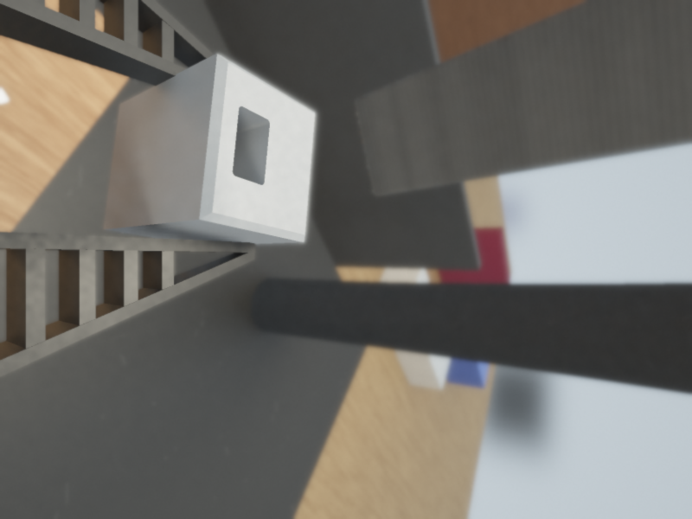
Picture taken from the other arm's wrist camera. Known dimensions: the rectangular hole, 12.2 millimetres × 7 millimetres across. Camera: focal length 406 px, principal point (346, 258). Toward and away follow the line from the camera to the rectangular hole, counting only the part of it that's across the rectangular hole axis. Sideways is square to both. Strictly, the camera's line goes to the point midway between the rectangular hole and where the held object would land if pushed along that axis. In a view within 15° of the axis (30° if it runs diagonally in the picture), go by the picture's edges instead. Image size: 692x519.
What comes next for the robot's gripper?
Tilt the grasped rectangular piece's back end 4° toward the bottom of the picture and 8° away from the viewer, pivoting on its leading end. Twist it 24° clockwise, as seen from its back end. Move the grasped rectangular piece 4.1 mm toward the top of the picture and 3.9 mm away from the viewer. Then slide it straight in.
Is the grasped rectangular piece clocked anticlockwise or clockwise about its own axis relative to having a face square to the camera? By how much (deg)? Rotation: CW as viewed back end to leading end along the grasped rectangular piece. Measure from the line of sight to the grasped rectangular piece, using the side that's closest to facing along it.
clockwise, 4°
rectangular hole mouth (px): (252, 146)
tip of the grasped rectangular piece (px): (377, 147)
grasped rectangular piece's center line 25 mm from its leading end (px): (601, 83)
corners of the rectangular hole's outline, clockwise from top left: (239, 104), (270, 120), (264, 186), (231, 175)
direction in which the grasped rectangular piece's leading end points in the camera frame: [-0.69, 0.01, 0.73]
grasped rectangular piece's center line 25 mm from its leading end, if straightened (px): (609, 100)
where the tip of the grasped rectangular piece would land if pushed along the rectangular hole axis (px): (241, 174)
